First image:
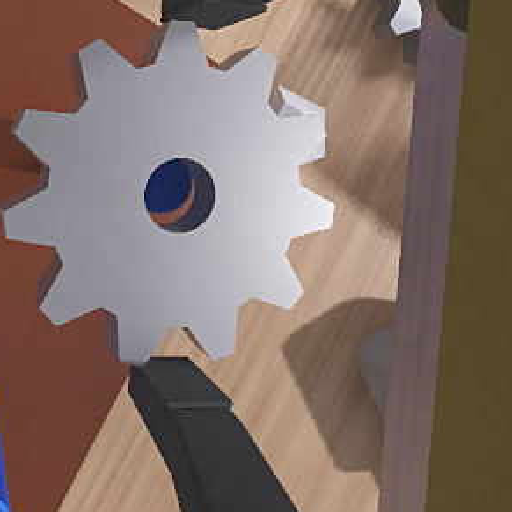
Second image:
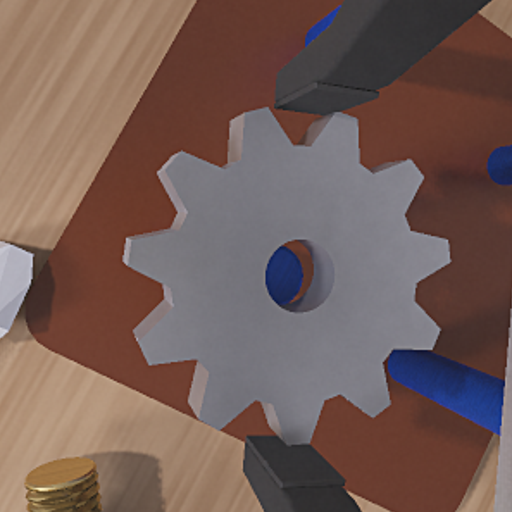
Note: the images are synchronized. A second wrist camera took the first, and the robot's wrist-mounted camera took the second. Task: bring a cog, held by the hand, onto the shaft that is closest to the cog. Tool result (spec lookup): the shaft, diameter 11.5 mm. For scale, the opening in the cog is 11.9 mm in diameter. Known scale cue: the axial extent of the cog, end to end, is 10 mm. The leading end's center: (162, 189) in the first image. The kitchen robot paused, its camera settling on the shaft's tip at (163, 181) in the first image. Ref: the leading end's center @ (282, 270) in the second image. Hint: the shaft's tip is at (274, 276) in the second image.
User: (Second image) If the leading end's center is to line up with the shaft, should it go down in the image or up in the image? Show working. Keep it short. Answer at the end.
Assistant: Leading end at (282, 270), shaft at (274, 276)
Gap along the axis ≈ 2.0 mm
Pushed straight on, it lands at (278, 269)
Its miss has a component of 7.9 px up in the image
Scale that way ≈ 5.65 px/mm
Offset = 7.9 / 5.65 = 1.4 mm
=> down
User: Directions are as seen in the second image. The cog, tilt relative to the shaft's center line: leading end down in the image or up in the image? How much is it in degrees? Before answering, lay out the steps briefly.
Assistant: Leading end at (282, 270)
10 mm back along its center line: (301, 276)
If it were straight, that would be at (301, 275)
The difference has a component of 0.3 px down in the image
At about 6.25 px/mm, that's 0.3 / 6.25 = 0.0 mm
Its rear end leans asin(0.0 / 10) = 0° that way
=> 0°
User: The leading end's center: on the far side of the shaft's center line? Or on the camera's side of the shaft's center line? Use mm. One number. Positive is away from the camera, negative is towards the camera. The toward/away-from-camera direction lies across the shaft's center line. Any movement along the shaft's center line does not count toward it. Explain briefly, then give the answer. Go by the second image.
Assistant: The second image: leading end at (282, 270), shaft at (274, 276)
The first image: leading end at (162, 189), shaft at (163, 181)
Let g be the gap along the axis, d the offset away from the second image's camera, and s the offset downward in the second image
s ≈ -1.4 mm
In the second image it looks 1.0 mm out along the axis: 0.31 g + 0.95 d + 0.02 s = 1.0
In the first image it looks 0.2 mm out along the axis: 0.31 g - 0.95 d + 0.01 s = 0.2
Solving: g = 2.0 mm, d = 0.4 mm
=> 0.4
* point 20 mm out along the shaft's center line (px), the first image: (204, 193)
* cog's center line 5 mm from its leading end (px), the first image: (171, 192)
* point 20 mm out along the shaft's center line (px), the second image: (313, 289)
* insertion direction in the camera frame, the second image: [-0.28, -0.02, 0.96]
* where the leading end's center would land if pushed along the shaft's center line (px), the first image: (158, 188)
